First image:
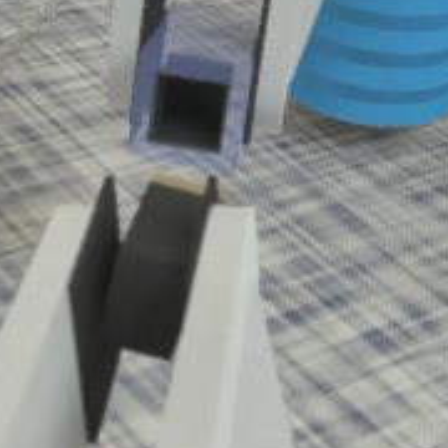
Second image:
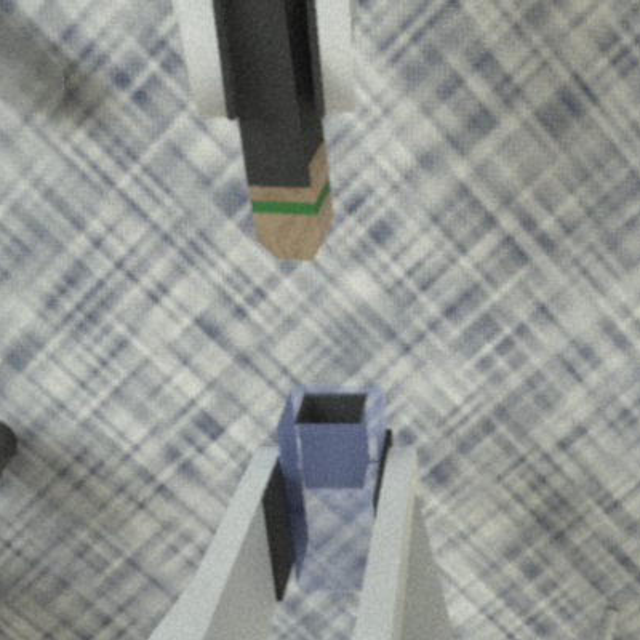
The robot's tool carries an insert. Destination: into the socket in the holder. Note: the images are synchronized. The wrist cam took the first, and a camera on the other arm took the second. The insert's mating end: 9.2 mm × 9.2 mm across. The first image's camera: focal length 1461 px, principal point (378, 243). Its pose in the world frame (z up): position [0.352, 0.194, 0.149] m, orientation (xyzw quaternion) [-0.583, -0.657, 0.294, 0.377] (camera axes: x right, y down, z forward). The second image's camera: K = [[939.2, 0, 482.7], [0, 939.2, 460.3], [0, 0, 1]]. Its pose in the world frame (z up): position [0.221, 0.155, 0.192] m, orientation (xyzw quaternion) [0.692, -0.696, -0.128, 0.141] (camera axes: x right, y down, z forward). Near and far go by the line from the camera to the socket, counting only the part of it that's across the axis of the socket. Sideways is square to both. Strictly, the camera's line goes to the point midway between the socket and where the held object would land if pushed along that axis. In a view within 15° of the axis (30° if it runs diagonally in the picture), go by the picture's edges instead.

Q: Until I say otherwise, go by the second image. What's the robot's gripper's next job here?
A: Tilt the insert's back end 7° away from the camera, pivoting on its leading end. Roll it 5° counterclockwise, as seen from its back end. Move the insert 2.5 mm right and 4.6 mm toward the camera. Then push it straight in.

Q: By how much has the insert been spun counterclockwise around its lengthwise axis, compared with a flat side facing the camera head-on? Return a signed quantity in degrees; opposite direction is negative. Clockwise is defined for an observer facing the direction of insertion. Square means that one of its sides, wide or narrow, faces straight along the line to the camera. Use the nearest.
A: -17

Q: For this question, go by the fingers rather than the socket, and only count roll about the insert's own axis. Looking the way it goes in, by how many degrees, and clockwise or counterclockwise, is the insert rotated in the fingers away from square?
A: It's rotated 15° clockwise away from square.

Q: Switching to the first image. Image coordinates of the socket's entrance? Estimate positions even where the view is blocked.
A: (187, 113)

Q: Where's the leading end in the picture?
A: (185, 208)

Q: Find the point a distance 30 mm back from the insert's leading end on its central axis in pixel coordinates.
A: (155, 282)

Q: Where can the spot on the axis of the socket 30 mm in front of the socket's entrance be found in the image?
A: (156, 190)

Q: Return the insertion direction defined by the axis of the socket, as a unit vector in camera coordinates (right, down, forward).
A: [0.01, -0.39, 0.92]

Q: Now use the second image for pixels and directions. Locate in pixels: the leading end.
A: (299, 251)

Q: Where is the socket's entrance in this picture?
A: (332, 408)

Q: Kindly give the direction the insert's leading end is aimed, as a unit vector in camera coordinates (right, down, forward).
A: [0.01, 0.78, 0.63]

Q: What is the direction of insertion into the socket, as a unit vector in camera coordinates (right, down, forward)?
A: [0.00, 0.85, 0.53]

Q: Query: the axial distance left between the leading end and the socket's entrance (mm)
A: 24.3 mm

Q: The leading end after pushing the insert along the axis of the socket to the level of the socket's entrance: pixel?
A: (315, 395)

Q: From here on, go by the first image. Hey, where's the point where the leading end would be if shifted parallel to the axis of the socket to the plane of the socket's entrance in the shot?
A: (207, 144)

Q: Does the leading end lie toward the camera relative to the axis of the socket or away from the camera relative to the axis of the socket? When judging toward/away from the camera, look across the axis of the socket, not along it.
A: Away

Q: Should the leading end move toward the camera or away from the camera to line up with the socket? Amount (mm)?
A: Toward, 3.3 mm
